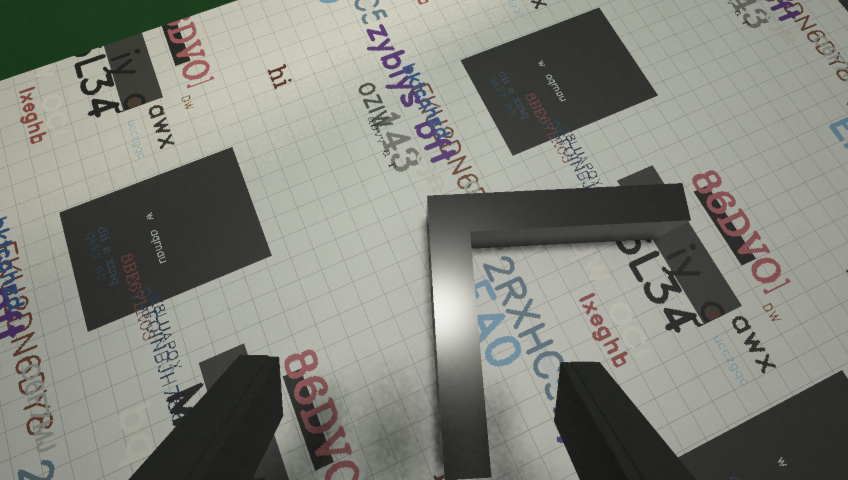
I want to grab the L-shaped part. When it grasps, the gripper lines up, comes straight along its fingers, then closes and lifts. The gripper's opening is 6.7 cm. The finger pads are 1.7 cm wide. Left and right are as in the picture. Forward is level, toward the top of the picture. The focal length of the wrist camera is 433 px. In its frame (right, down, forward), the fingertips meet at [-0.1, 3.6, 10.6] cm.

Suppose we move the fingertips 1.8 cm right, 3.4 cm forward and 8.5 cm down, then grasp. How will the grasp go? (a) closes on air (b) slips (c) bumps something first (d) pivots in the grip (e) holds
e

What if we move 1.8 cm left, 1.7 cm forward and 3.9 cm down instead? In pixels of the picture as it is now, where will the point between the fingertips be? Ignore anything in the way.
[365, 327]

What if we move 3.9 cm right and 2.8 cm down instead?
[545, 382]

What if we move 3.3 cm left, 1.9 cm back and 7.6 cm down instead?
[336, 427]

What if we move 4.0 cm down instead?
[419, 380]
